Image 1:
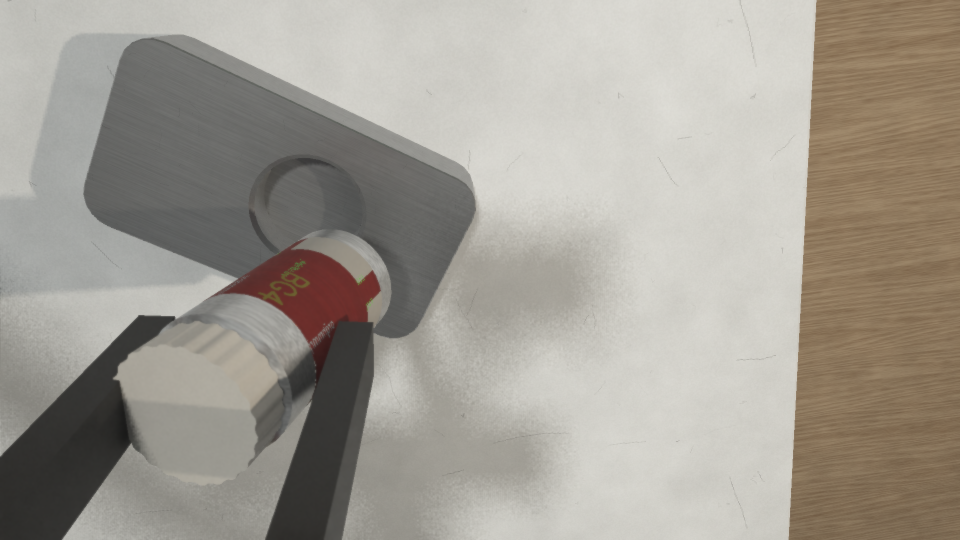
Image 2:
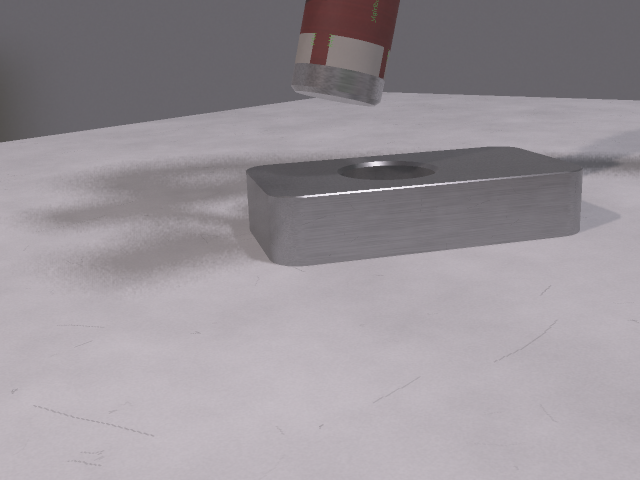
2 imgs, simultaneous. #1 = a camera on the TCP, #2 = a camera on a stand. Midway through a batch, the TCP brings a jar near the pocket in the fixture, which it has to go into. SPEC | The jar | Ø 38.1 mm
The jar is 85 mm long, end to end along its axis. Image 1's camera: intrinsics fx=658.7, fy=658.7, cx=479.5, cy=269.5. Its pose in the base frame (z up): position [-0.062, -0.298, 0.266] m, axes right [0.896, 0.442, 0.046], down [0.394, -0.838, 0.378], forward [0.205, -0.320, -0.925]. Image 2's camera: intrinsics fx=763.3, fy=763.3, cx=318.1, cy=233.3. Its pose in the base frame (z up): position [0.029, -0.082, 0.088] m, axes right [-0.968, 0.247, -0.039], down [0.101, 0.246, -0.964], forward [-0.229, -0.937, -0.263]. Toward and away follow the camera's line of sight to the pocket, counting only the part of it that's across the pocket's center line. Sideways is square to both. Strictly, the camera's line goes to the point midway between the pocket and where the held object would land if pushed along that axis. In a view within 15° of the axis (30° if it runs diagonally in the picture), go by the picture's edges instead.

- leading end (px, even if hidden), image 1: (340, 281)
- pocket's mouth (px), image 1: (307, 211)
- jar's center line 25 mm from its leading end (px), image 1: (306, 310)
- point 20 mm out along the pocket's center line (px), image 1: (296, 229)
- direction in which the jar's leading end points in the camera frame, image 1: [0.22, -0.34, 0.91]
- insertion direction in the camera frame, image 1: [-0.05, -0.38, 0.92]
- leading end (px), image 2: (334, 98)
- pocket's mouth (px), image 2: (387, 169)
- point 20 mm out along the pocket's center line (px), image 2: (387, 122)
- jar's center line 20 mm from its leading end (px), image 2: (343, 50)
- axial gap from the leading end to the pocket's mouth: 30.7 mm
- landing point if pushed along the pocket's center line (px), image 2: (337, 171)
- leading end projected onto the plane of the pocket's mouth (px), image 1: (352, 249)
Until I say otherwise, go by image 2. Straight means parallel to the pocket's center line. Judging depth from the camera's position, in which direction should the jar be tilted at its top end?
Toward the camera's position
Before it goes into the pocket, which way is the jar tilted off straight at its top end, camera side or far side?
Far side
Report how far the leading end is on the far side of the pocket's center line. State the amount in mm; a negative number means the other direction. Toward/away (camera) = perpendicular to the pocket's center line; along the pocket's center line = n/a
0.5
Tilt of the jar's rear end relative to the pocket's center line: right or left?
right
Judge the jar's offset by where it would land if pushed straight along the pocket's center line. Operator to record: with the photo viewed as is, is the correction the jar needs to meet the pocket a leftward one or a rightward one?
Rightward
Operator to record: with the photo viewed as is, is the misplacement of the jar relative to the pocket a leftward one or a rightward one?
Leftward
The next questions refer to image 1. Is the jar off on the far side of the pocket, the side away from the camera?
Yes
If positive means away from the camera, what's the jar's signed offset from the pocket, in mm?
+5.7 mm
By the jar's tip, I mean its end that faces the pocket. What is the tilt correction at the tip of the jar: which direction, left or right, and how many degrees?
Left, 14.0°
